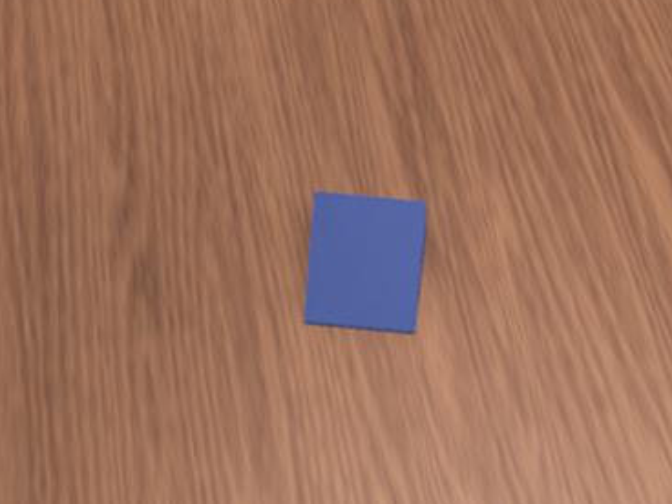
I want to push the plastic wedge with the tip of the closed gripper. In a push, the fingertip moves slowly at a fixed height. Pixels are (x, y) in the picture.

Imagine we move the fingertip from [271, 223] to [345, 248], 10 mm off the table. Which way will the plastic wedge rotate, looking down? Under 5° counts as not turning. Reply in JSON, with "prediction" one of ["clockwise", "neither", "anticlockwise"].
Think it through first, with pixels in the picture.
In the picture, it goes mostly right.
The center of mass is at [367, 254].
The push's line passes through the center of mass.
Pushing right, through the center of mass, slides it with almost no turn.
Answer: {"prediction": "neither"}
